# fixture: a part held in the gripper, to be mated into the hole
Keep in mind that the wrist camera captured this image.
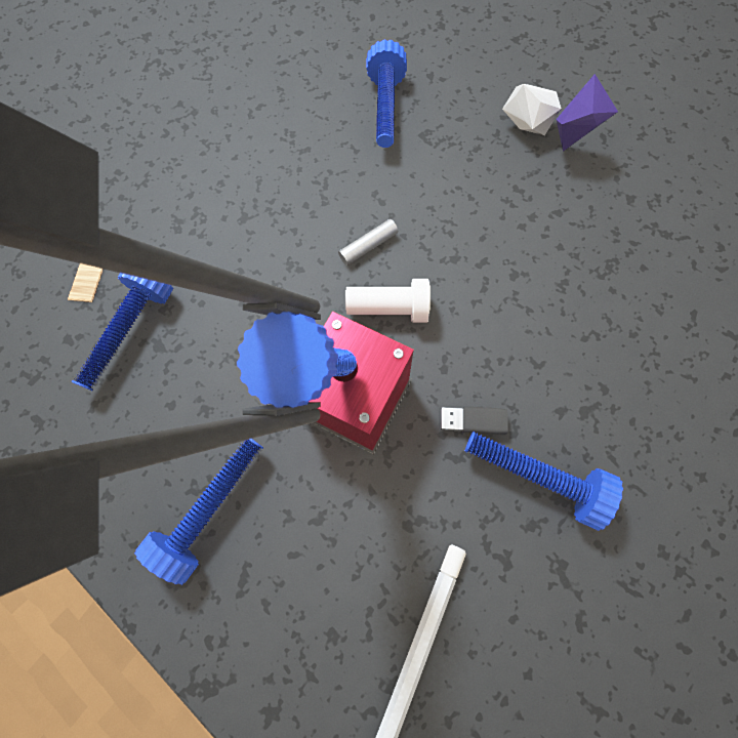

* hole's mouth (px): [344, 368]
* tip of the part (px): [343, 362]
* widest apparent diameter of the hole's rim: 28 px
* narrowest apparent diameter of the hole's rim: 26 px
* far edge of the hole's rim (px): [340, 355]
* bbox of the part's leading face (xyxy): [331, 349, 356, 375]
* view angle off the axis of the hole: 19°
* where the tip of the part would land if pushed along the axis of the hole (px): [346, 370]

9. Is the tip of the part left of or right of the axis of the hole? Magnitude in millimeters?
right, 0.7 mm

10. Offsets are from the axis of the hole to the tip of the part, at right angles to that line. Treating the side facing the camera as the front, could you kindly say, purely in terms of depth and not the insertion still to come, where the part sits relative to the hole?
In front of it

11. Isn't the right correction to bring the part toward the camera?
No

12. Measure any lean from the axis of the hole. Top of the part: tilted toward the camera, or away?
Toward
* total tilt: 21°
